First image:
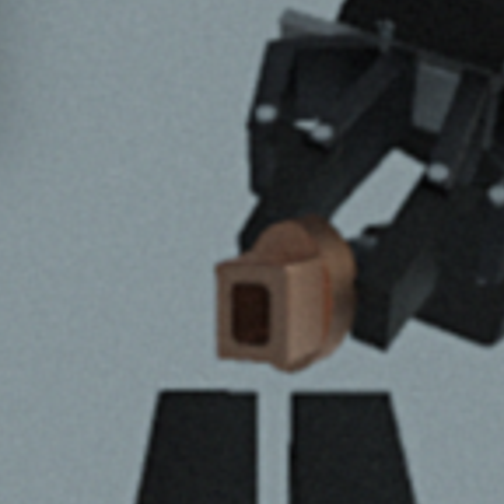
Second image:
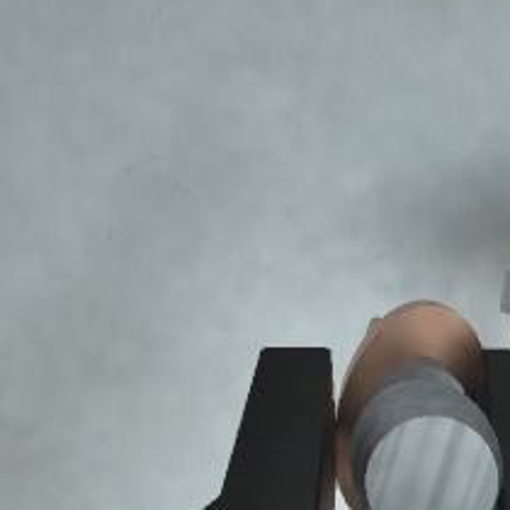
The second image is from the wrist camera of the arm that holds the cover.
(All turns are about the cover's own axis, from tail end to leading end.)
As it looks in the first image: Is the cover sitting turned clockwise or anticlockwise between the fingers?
Anticlockwise
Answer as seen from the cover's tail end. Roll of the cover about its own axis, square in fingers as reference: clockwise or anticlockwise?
Clockwise
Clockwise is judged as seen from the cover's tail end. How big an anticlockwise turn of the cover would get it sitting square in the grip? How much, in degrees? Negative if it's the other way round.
17.4
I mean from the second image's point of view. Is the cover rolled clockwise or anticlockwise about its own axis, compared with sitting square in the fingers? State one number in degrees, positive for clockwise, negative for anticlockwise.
17.4
